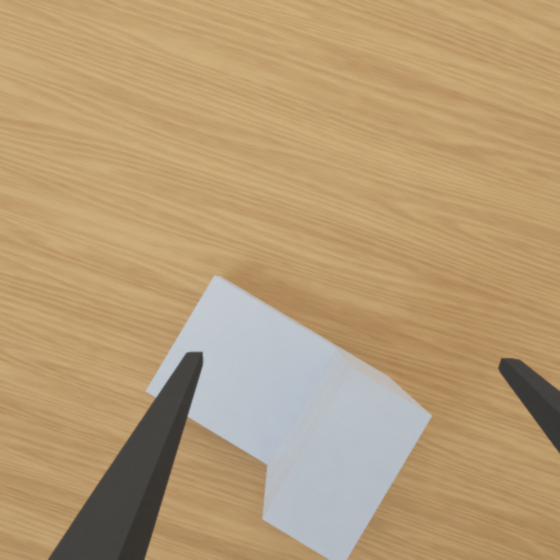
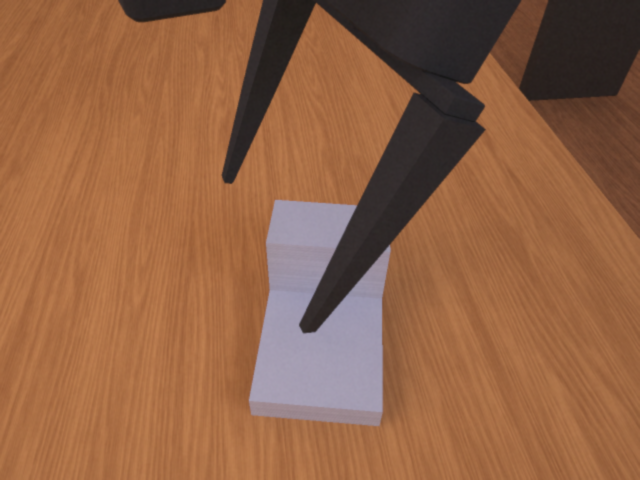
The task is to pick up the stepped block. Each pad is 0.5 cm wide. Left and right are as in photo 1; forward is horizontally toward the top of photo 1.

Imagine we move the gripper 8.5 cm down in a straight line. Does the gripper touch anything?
Yes.
